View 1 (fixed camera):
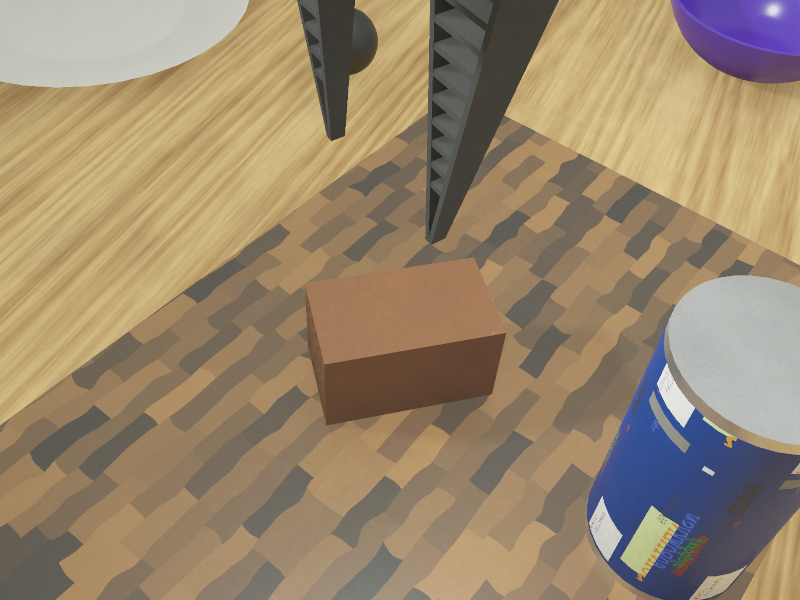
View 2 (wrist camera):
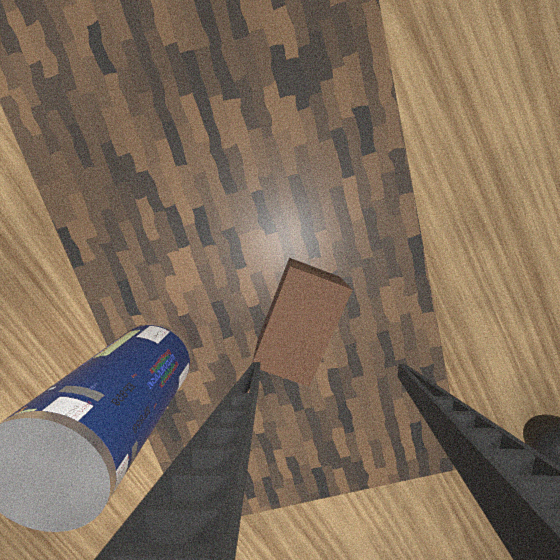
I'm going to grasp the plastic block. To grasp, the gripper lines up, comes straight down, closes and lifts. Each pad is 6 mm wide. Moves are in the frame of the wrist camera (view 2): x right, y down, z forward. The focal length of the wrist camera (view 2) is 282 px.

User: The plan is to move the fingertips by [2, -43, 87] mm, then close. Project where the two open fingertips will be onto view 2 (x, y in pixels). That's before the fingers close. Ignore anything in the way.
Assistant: [271, 277] and [353, 278]

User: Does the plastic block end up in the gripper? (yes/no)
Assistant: yes

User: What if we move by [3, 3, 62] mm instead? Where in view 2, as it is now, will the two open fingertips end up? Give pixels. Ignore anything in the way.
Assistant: [271, 343] and [364, 345]

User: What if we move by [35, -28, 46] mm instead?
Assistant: [320, 300] and [422, 301]

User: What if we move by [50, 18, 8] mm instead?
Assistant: [361, 400] and [491, 402]

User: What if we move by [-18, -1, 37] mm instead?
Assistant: [235, 346] and [342, 348]

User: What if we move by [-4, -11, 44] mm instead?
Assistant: [259, 328] and [362, 330]

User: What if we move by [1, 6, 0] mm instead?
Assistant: [263, 380] and [400, 382]

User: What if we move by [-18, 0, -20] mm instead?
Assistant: [212, 384] and [373, 386]
